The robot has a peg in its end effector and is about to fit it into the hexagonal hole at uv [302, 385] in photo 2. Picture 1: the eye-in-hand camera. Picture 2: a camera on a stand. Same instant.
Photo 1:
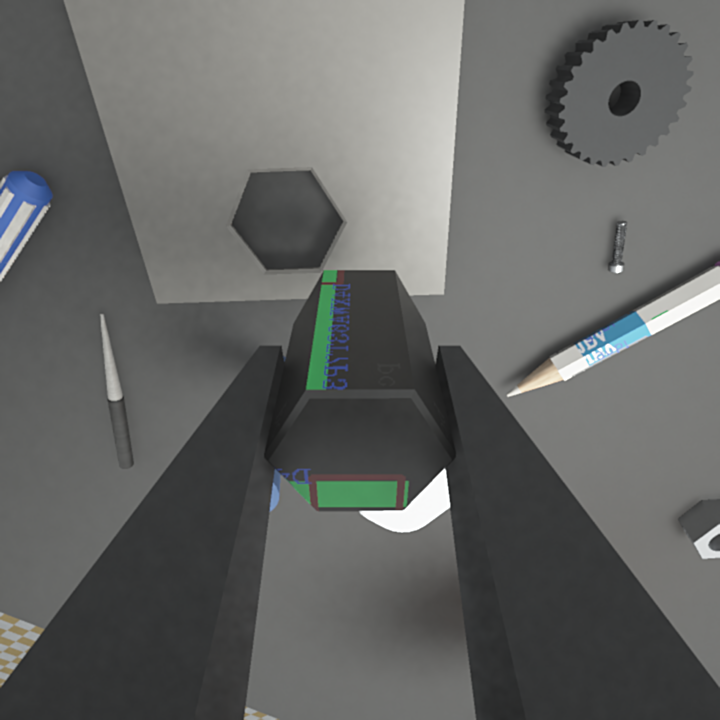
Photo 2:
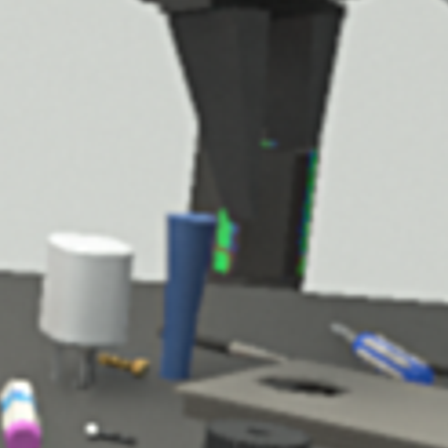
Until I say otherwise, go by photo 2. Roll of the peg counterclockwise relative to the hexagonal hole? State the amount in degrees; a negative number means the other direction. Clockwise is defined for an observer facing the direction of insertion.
-2
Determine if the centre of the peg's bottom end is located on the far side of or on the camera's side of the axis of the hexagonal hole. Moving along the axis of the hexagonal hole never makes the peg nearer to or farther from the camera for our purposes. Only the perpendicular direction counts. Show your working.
Photo 2: leading end at (257, 273), hexagonal hole at (302, 385)
Photo 1: leading end at (359, 321), hexagonal hole at (286, 224)
Let g be the gap along the axis, d the offset away from photo 2's camera, and s the offset to the right in photo 2
s ≈ -19.6 mm
In photo 2 it looks 36.0 mm out along the axis: 0.98 g + 0.18 d = 36.0
In photo 1 it looks 12.9 mm out along the axis: 0.33 g + 0.77 d - 0.55 s = 12.9
Solving: g = 39.3 mm, d = -14.1 mm
Final answer: Camera's side
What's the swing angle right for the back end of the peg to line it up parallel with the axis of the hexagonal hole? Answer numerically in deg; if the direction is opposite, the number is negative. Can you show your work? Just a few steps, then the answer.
Leading end at (257, 273)
30 mm back along its center line: (266, 186)
If it were straight, that would be at (268, 186)
The difference has a component of 1.2 px left
At about 3.01 px/mm, that's 1.2 / 3.01 = 0.4 mm
Its back end leans asin(0.4 / 30) = 1° that way, so its leading end points right
Final answer: 1
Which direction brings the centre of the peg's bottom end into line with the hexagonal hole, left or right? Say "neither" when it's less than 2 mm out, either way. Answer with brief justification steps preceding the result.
Leading end at (257, 273), hexagonal hole at (302, 385)
Gap along the axis ≈ 39.4 mm
Pushed straight in, it lands at (244, 385)
Its miss has a component of 57.6 px left
Scale that way ≈ 2.94 px/mm
Offset = 57.6 / 2.94 = 19.6 mm
Final answer: Right
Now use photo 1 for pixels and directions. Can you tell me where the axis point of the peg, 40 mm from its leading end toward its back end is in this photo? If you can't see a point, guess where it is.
(360, 441)
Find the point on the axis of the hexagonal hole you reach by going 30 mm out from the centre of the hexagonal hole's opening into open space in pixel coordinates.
(270, 263)
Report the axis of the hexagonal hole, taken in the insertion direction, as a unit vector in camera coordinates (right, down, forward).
[0.00, -0.55, 0.83]
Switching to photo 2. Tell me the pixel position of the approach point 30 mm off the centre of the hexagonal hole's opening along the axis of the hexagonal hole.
(312, 301)
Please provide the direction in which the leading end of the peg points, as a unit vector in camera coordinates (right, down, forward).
[-0.07, 0.98, 0.18]
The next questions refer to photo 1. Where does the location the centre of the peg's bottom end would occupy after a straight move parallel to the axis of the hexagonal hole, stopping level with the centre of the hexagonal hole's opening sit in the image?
(359, 259)
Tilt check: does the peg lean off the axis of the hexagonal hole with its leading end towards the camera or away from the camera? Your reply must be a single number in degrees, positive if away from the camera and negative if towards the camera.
-1
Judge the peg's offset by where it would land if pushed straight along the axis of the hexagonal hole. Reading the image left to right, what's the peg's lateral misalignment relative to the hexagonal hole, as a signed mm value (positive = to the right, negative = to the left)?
+23.3 mm
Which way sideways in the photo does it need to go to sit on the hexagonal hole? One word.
left
